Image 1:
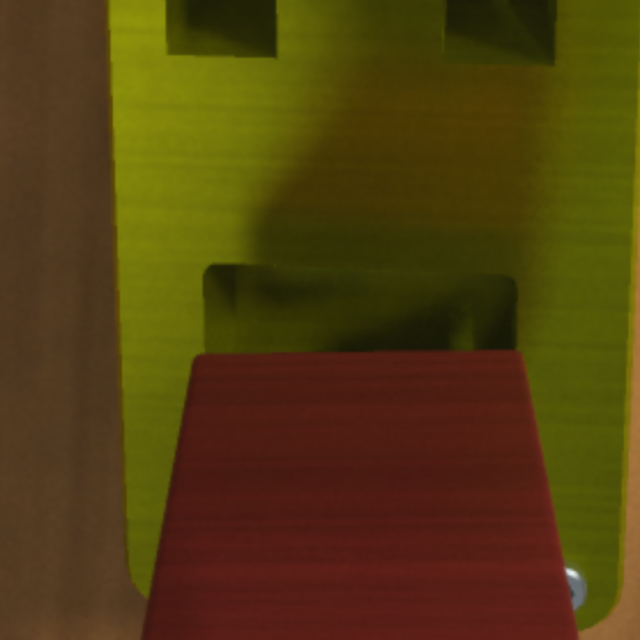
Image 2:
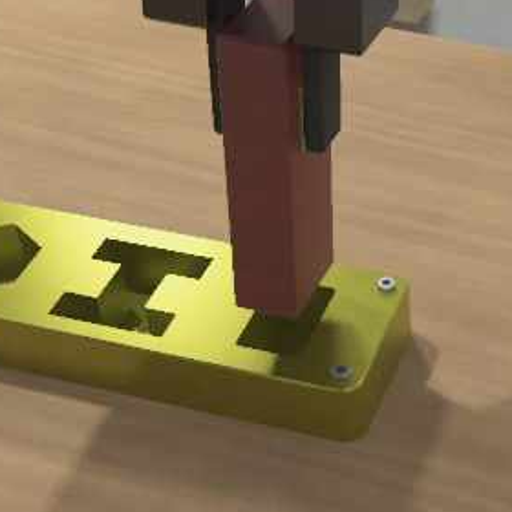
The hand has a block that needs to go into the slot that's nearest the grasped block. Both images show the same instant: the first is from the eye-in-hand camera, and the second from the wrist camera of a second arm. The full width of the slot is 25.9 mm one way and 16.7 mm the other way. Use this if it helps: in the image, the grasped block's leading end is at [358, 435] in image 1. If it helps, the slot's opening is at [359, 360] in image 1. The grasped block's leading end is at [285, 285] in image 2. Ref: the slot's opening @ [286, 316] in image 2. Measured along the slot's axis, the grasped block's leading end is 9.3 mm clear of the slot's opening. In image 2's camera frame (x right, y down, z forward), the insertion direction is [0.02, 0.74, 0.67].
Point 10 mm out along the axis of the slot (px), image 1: [347, 436]
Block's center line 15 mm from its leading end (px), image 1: [359, 583]
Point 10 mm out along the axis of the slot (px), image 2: [282, 285]
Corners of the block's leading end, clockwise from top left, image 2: [277, 253], [330, 264], [294, 319], [239, 307]
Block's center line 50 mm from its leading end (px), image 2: [277, 102]
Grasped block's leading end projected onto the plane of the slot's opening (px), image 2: [289, 314]
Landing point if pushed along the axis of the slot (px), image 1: [368, 365]
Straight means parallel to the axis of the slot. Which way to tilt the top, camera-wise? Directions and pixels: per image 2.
Toward the camera.
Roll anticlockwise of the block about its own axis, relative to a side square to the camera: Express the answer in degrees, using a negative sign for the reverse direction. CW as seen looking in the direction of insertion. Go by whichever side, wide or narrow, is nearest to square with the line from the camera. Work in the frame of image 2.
-24
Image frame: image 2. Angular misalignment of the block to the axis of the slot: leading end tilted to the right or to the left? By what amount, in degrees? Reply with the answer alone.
Left, 4°
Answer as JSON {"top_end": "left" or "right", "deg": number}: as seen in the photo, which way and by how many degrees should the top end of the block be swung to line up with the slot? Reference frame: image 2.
{"top_end": "left", "deg": 4}
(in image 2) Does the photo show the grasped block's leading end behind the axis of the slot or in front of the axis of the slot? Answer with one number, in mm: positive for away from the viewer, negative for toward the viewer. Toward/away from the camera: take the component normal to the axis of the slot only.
0.5
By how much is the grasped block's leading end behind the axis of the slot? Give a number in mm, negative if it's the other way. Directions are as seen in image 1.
0.3
